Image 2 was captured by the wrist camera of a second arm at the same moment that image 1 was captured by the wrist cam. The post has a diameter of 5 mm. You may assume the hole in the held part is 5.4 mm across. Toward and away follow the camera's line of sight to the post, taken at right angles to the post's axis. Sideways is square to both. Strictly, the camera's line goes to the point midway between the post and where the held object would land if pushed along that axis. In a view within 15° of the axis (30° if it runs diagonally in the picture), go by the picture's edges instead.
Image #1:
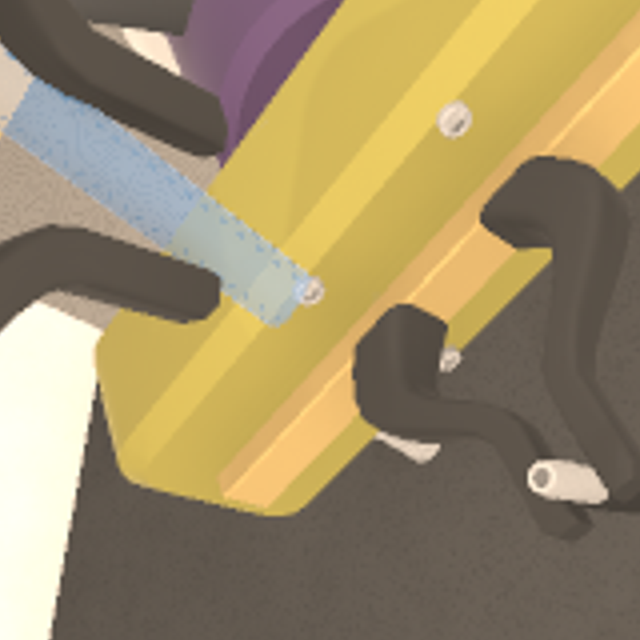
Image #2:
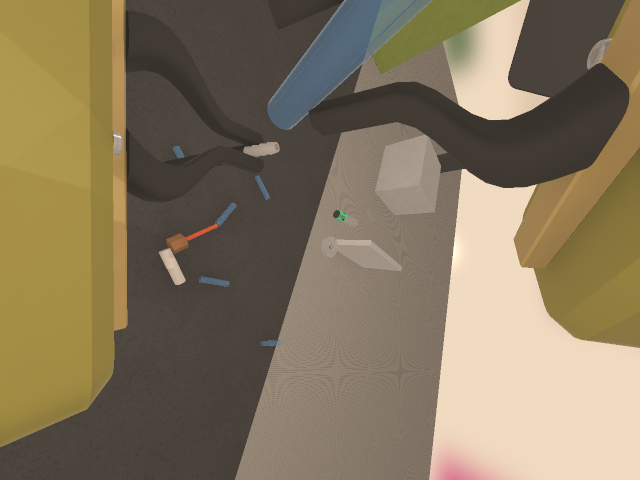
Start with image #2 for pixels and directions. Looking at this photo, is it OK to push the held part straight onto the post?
No. Swing the held part's tail end 16.1° toward the bottom of the picture and 26.7° further from the camera, pivoting on its leading end. Move the held part 9 mm toward the bottom of the picture and 29 mm further from the camera. Then push it straight on.
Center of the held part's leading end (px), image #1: (290, 301)
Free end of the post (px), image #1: (541, 477)
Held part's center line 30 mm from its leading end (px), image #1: (64, 130)
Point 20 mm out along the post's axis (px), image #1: (452, 463)
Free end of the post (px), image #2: (276, 147)
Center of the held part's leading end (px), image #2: (281, 114)
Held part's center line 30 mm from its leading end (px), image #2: (373, 13)
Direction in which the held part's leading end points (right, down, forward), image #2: [-0.57, 0.03, 0.82]
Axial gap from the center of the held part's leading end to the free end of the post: 22 mm
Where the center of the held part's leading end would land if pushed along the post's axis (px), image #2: (217, 130)
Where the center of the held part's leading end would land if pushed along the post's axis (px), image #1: (400, 337)
